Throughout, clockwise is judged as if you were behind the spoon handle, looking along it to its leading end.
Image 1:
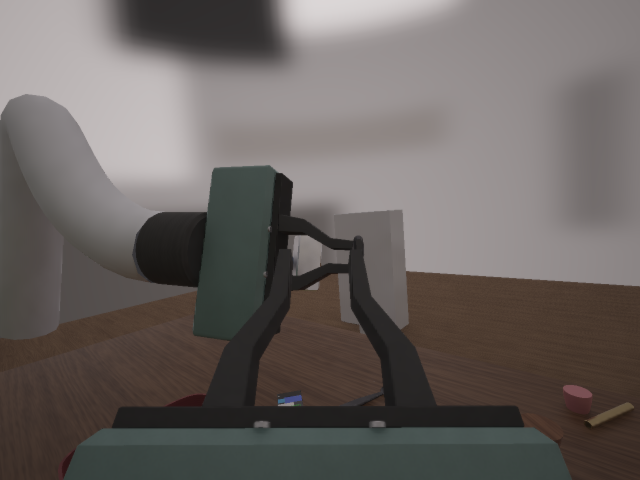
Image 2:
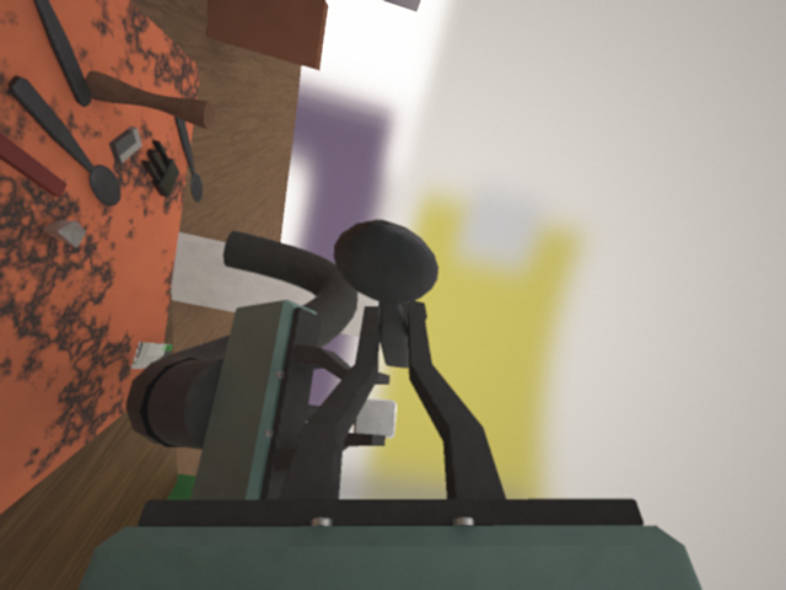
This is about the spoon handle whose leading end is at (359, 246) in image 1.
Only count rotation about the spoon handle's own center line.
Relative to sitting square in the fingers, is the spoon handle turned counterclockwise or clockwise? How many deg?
clockwise, 7.6 degrees

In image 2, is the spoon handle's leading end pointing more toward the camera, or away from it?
away
